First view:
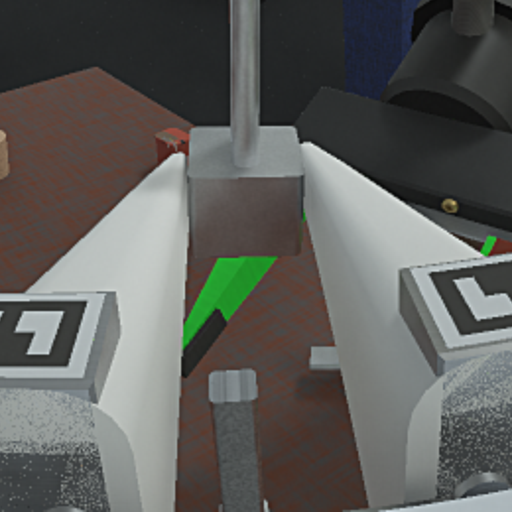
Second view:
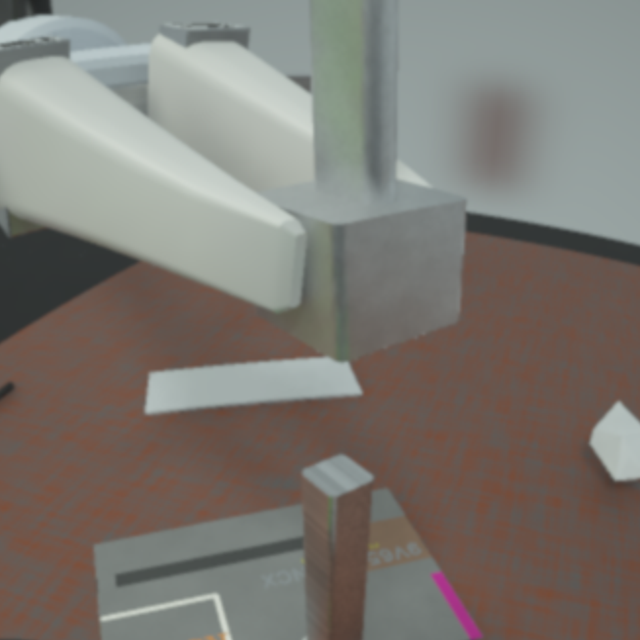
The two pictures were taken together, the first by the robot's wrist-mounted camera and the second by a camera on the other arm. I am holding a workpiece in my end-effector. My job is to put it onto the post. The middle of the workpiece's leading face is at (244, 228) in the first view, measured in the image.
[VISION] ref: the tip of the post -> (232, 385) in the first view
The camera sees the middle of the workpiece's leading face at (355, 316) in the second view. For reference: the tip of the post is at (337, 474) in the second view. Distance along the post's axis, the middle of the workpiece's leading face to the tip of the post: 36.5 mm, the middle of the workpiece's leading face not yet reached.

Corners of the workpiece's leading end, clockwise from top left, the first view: (192, 202), (293, 200), (302, 256), (189, 258)
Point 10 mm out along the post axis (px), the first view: (229, 353)
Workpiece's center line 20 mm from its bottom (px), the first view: (244, 144)
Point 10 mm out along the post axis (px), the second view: (338, 430)
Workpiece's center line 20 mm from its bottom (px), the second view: (354, 184)
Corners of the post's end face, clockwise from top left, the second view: (298, 471), (342, 453), (376, 478), (332, 498)
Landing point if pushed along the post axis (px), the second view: (348, 510)
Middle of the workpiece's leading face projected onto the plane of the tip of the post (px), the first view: (253, 356)

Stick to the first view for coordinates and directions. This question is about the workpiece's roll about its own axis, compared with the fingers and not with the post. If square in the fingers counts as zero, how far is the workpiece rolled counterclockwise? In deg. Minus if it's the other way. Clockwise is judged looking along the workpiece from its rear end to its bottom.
-0.7

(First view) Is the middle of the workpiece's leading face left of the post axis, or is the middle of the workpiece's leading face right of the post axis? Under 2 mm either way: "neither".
Right

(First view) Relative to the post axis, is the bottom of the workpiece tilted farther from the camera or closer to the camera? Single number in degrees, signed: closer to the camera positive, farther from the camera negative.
-0.2

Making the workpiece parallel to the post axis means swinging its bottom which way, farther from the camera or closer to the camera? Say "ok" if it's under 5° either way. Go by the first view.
ok

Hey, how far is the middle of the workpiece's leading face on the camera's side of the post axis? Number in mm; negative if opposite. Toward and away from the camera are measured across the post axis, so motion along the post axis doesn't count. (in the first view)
-9.6

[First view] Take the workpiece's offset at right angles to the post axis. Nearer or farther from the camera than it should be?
farther

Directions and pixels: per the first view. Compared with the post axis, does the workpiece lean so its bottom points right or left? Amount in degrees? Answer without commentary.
3.7° left

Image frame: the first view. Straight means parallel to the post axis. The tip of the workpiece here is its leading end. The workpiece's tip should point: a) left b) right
b
